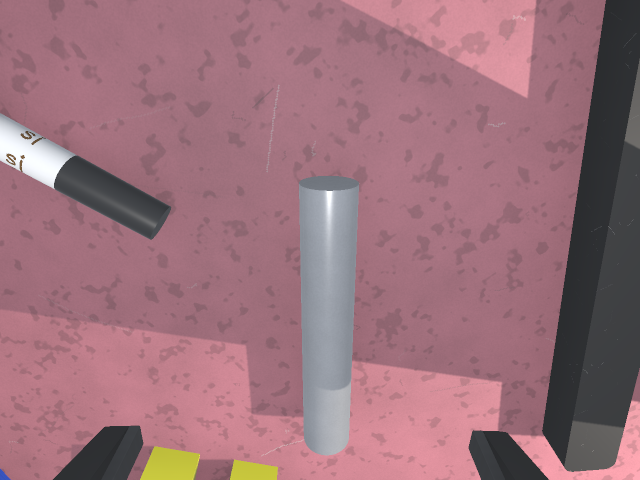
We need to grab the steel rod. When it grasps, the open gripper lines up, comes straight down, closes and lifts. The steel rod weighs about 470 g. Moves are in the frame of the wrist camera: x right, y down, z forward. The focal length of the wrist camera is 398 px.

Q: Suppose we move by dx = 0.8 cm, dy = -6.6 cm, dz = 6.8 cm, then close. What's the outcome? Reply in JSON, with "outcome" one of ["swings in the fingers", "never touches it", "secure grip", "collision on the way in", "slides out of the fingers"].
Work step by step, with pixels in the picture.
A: Open fingertips: (239, 184) and (426, 188)
Their height above the table: 1.1 cm
Way in: clear.
The fingers overlap it by 1.3 cm from their tips.
Width at the pads: 2.3 cm
Once gripped, the pads press on it head-on.
Weight: about 470 g
Center of mass: (327, 327), 6.7 cm horizontally from the middle of where it's gripped
That's more twist than the pads can resist.
Answer: {"outcome": "swings in the fingers"}
